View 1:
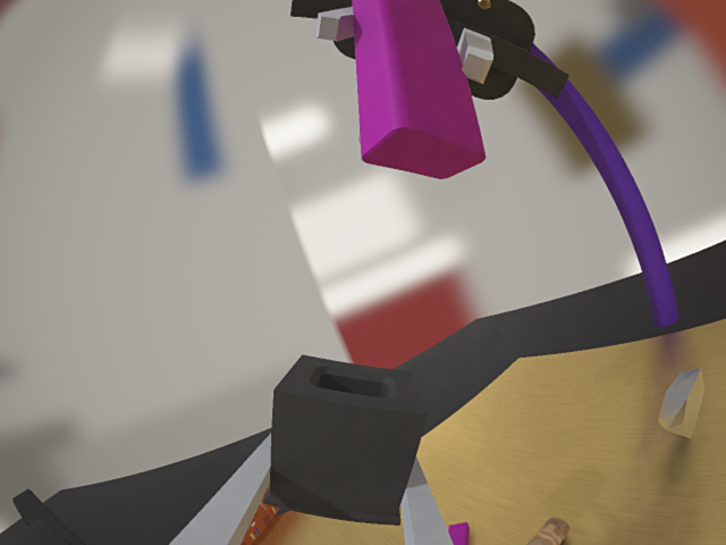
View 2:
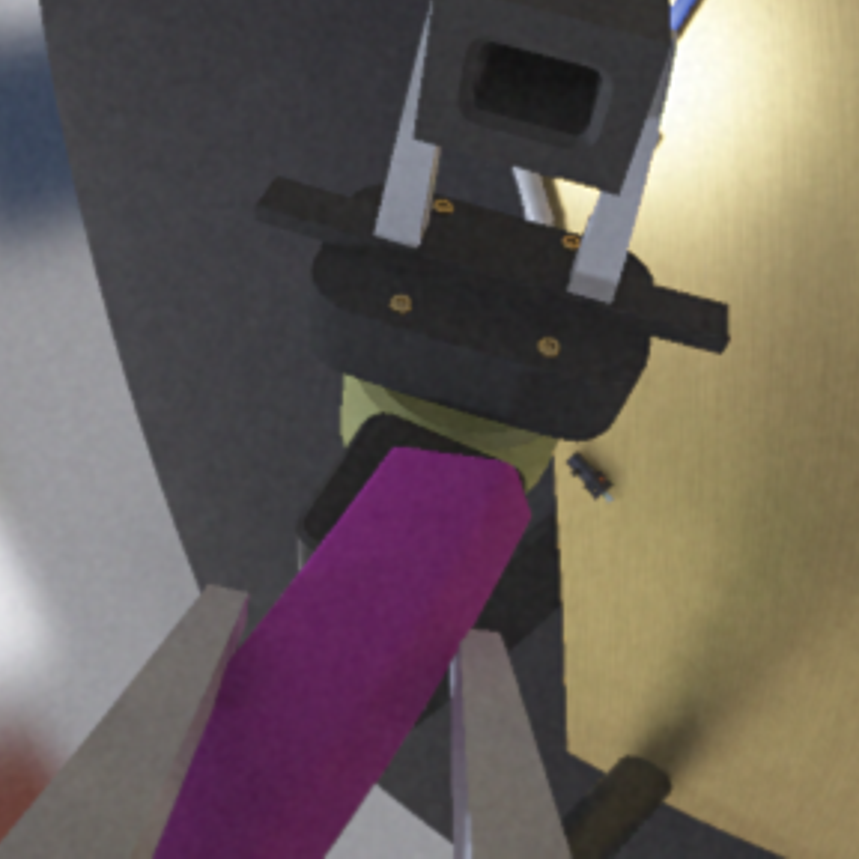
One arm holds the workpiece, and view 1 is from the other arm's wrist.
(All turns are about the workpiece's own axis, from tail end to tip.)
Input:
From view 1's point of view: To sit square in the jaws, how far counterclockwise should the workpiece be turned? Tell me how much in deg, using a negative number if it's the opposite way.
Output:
28
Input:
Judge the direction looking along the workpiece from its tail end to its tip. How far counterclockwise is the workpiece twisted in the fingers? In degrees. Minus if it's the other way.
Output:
28
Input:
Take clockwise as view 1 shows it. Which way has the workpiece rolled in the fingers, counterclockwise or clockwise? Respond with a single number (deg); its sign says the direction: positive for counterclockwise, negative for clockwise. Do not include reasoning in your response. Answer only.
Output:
-28
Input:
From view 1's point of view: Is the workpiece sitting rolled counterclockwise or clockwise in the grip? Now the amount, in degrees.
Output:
clockwise, 28°
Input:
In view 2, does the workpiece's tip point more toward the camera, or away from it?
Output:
away
